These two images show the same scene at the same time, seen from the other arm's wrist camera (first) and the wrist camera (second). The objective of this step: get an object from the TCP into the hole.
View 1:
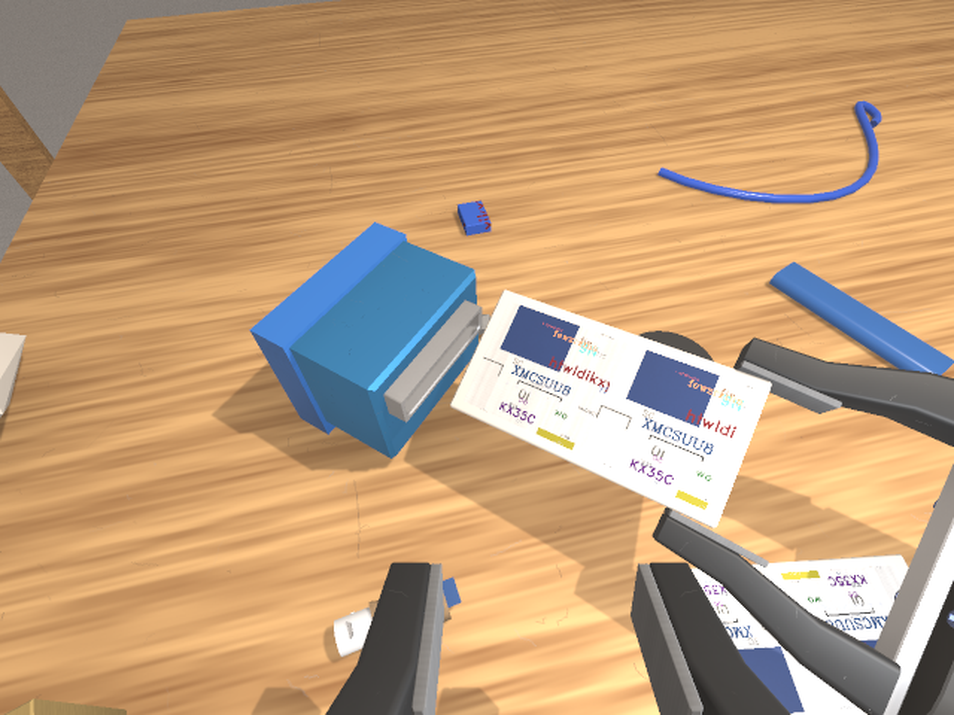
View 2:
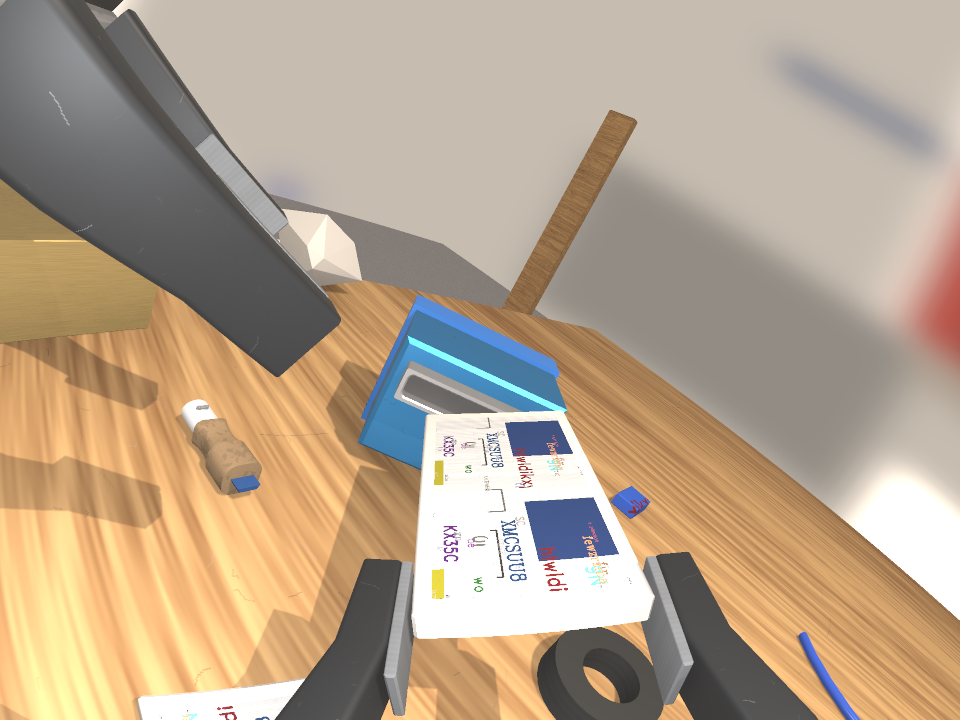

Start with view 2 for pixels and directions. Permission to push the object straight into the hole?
Not yet. Swing the object's back end 2 degrees to the left and 3 degrees further from the camera, pivoting on its tip. Turn it 27 degrees clockwise, as seen from its back end. Move the object 11 mm to the left and 1 mm further from the camera. Then push it straight in.
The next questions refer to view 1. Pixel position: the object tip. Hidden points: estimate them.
(479, 349)
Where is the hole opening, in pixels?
(445, 362)
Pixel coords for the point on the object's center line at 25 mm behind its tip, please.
(532, 370)
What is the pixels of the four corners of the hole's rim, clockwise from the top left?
(479, 312), (479, 327), (408, 416), (405, 402)
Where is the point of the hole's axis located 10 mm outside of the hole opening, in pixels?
(465, 371)
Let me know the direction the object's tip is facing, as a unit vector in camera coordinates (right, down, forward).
[-0.86, -0.35, 0.36]
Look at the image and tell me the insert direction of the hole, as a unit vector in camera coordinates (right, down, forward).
[-0.86, -0.40, 0.32]
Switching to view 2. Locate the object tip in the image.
(495, 421)
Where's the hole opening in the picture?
(467, 412)
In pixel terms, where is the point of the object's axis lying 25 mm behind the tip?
(501, 451)
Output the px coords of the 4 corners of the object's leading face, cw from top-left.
(427, 415), (561, 411), (560, 427), (428, 431)
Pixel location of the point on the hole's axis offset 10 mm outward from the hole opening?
(467, 424)
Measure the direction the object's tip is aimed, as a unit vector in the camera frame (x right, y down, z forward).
[-0.06, -0.31, 0.95]
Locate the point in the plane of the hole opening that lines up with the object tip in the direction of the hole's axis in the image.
(493, 408)
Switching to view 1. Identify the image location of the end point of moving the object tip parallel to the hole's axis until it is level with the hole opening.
(456, 338)
